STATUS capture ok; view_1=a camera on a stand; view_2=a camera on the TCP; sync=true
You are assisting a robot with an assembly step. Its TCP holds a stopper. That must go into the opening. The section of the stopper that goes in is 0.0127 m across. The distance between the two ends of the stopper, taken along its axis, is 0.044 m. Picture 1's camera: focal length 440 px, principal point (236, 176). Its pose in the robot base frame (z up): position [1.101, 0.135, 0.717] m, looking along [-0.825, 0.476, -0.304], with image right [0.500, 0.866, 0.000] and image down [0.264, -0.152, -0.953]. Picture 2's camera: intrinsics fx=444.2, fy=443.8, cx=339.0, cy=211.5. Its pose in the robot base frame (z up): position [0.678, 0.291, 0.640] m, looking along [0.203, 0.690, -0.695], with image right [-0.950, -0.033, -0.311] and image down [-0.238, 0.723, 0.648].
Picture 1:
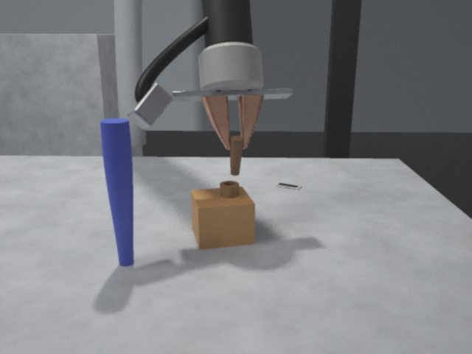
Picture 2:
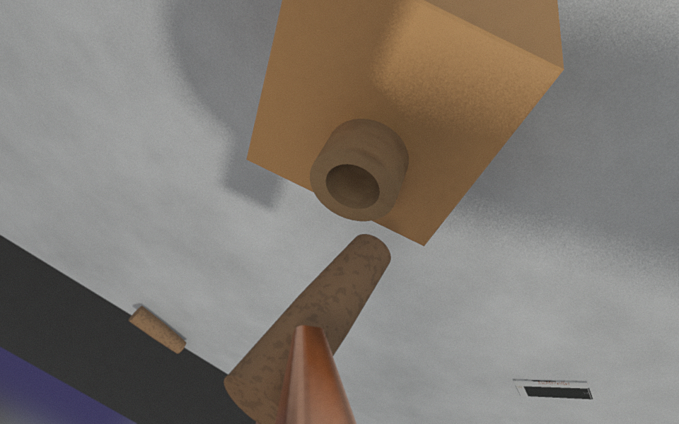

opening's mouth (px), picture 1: (229, 183)
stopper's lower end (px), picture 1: (234, 173)
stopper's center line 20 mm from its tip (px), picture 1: (235, 157)
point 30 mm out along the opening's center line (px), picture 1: (229, 157)
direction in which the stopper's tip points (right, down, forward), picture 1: [-0.05, 0.86, 0.50]
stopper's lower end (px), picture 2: (371, 251)
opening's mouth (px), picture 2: (352, 187)
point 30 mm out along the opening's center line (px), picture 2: (306, 283)
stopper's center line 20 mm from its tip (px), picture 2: (327, 308)
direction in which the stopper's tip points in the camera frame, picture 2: [0.51, -0.53, 0.68]
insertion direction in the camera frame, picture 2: [0.31, -0.65, 0.70]
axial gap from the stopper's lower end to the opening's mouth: 7.9 mm
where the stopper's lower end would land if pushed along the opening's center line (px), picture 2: (379, 229)
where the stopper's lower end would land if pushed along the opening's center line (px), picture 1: (234, 180)
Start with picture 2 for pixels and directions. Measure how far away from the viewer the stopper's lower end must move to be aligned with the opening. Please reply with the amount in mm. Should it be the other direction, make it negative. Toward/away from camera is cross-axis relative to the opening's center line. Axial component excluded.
-9.5
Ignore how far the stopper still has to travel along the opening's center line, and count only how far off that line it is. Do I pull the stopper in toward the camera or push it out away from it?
Pull it in toward the camera, 9.5 mm.
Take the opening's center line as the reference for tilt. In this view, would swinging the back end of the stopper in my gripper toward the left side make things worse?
Yes
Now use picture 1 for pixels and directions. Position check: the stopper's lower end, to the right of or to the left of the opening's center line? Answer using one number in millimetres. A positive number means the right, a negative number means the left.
6.1
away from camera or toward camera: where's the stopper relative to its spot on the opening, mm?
away from camera, 12.5 mm
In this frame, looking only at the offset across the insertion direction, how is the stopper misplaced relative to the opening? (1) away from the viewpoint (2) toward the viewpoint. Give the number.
1
